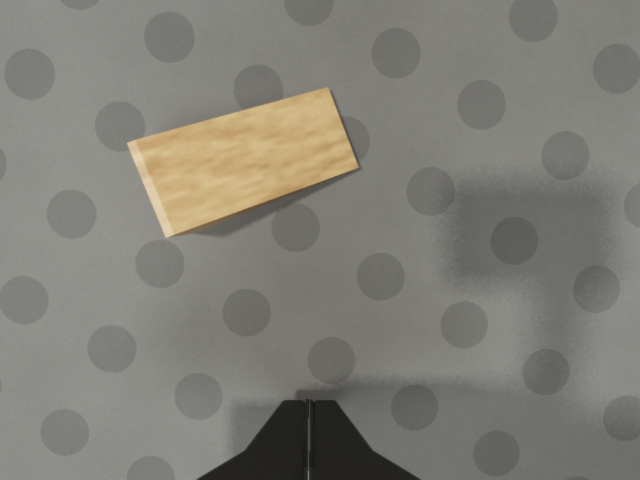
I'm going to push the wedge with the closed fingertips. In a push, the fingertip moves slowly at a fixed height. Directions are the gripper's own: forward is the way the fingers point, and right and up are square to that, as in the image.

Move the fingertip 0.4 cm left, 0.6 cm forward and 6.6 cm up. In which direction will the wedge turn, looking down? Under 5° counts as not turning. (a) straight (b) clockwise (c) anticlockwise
c
